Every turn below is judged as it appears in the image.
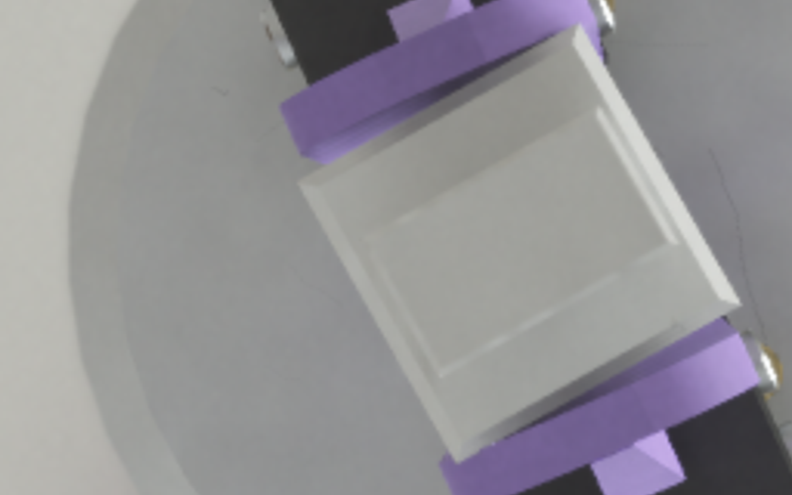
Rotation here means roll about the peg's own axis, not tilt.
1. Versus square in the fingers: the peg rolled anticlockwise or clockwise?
anticlockwise
